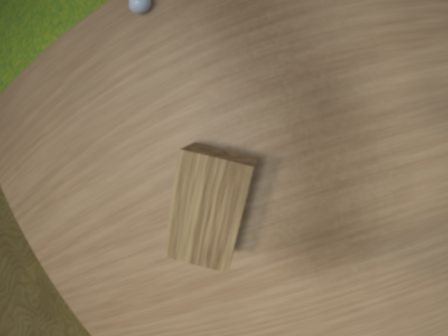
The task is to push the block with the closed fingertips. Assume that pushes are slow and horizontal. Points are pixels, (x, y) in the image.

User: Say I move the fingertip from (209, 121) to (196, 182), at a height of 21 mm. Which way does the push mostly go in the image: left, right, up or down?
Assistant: down

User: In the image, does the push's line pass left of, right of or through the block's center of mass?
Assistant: Left of it

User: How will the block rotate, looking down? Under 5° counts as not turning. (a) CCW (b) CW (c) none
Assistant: a
